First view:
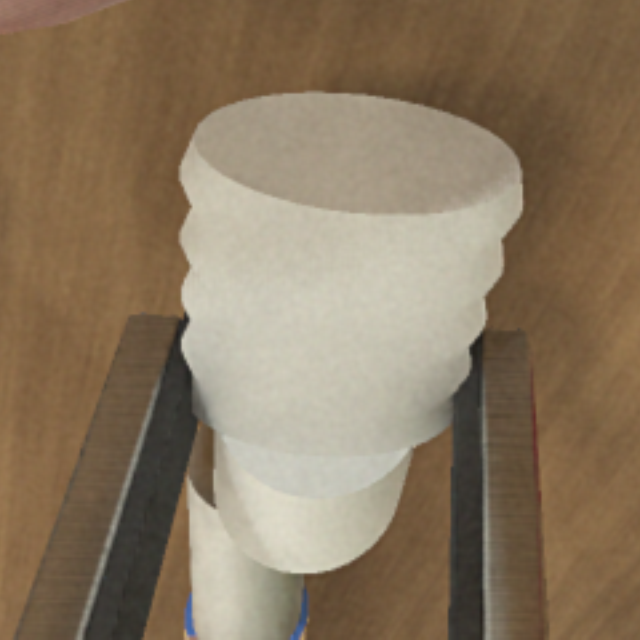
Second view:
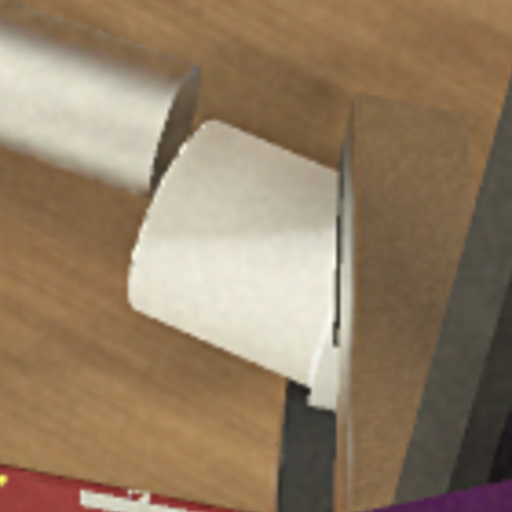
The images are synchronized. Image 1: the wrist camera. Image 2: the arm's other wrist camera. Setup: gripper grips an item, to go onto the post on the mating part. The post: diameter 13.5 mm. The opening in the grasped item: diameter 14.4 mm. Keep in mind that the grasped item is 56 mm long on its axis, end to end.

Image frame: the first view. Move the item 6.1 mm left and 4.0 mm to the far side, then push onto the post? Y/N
No. Swing the item's tail end 6 degrees to the far side, pivoting on its leading end. Then make that move, and guide it straight on.
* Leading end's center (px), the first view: (309, 478)
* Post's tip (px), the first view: (251, 456)
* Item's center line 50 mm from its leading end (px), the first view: (352, 202)
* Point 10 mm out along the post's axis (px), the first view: (253, 404)
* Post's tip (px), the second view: (175, 132)
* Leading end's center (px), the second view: (174, 214)
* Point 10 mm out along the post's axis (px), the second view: (275, 166)
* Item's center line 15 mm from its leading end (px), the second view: (318, 277)
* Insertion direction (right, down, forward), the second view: [-0.94, -0.33, 0.04]
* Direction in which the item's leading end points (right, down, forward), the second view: [-0.91, -0.40, 0.11]
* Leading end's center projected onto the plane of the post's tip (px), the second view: (150, 206)
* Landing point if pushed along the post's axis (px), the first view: (308, 490)
